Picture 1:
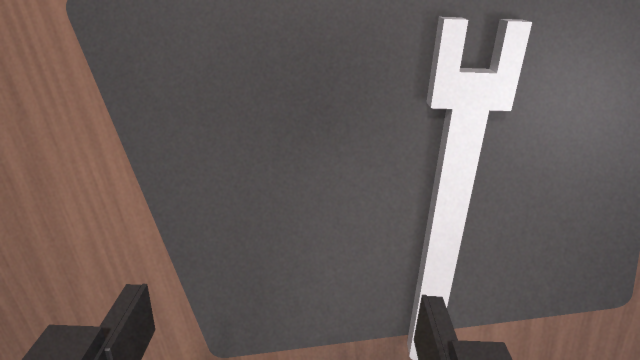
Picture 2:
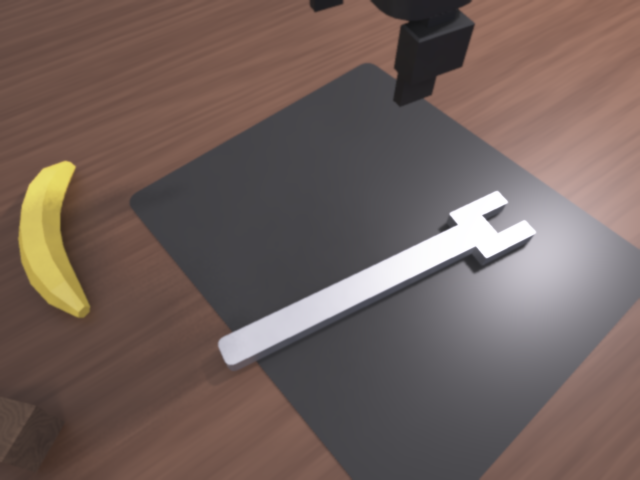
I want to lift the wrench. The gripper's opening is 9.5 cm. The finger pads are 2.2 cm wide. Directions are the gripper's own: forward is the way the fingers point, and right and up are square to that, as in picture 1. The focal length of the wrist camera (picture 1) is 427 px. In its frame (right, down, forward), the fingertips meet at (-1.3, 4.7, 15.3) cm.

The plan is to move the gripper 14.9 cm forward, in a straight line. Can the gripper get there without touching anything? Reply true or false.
false
